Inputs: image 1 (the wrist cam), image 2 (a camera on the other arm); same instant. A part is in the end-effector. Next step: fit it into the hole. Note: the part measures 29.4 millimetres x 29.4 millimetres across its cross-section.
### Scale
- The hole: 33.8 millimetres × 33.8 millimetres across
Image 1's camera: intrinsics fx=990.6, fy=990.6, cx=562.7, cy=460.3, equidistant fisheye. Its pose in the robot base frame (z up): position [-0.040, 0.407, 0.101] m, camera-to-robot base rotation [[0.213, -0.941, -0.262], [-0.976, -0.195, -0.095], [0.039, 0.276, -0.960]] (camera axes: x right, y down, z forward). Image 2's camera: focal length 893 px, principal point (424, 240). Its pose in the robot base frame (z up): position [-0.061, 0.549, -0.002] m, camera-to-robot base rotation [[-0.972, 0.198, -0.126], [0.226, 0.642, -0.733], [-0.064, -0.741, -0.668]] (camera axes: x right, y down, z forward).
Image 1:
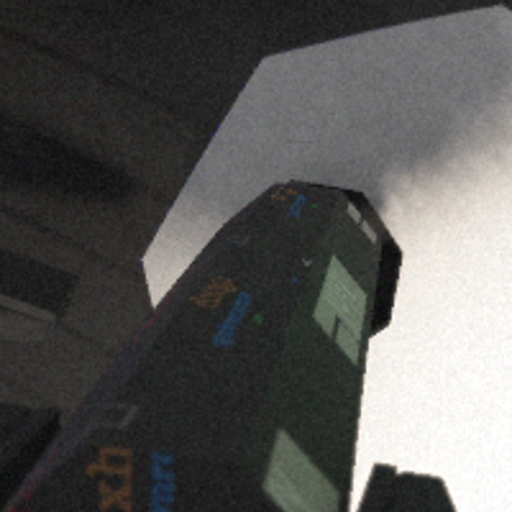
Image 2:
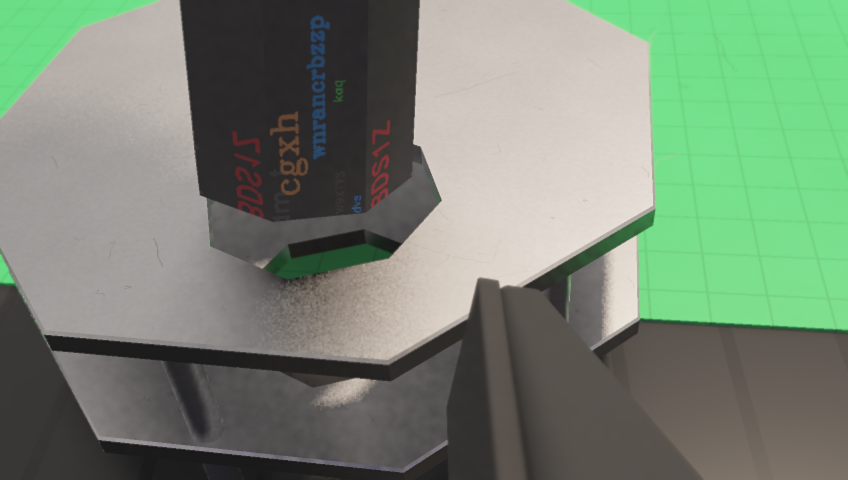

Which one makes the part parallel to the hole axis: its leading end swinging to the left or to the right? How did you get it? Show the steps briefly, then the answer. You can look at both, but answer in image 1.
Leading end at (298, 264)
50 mm back along its center line: (260, 356)
If it were straight, that would be at (217, 296)
The difference has a component of 36.4 px to the right
At about 6.97 px/mm, that's 36.4 / 6.97 = 5.2 mm
Its tail end leans asin(5.2 / 50) = 6° that way, so its leading end points to the left
=> Right

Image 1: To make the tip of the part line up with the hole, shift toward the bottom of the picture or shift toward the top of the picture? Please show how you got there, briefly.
Leading end at (298, 264), hole at (310, 272)
Gap along the axis ≈ 6.6 mm
Pushed straight in, it lands at (306, 261)
Its miss has a component of 11.5 px toward the top of the picture
Scale that way ≈ 5.22 px/mm
Offset = 11.5 / 5.22 = 2.2 mm
=> Down

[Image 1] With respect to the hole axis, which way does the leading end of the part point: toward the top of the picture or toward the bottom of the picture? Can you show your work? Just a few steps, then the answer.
Leading end at (298, 264)
50 mm back along its center line: (260, 356)
If it were straight, that would be at (217, 296)
The difference has a component of 62.7 px toward the bottom of the picture
At about 7.3 px/mm, that's 62.7 / 7.3 = 8.6 mm
Its tail end leans asin(8.6 / 50) = 10° that way, so its leading end points toward the top of the picture
=> Up

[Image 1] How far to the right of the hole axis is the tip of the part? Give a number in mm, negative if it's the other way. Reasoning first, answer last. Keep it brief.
Leading end at (298, 264), hole at (310, 272)
Gap along the axis ≈ 6.6 mm
Pushed straight in, it lands at (306, 261)
Its miss has a component of 3.8 px to the left
Scale that way ≈ 5.1 px/mm
Offset = 3.8 / 5.1 = 0.7 mm
=> -0.7
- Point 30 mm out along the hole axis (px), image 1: (272, 290)
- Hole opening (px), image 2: (321, 193)
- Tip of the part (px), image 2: (302, 165)
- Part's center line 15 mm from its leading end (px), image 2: (299, 66)
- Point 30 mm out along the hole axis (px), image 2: (288, 10)
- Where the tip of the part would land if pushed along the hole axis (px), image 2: (309, 201)

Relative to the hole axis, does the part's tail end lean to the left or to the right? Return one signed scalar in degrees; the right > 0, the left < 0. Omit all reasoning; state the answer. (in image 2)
8

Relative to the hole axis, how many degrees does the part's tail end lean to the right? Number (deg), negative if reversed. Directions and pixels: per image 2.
8
